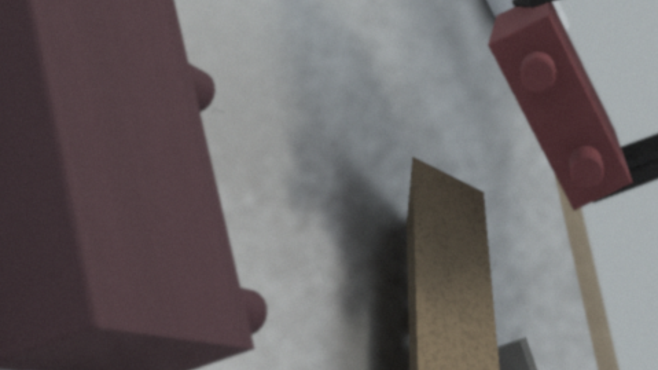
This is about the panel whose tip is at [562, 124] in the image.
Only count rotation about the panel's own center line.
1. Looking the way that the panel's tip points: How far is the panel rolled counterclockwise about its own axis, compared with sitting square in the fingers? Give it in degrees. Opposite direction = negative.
-10
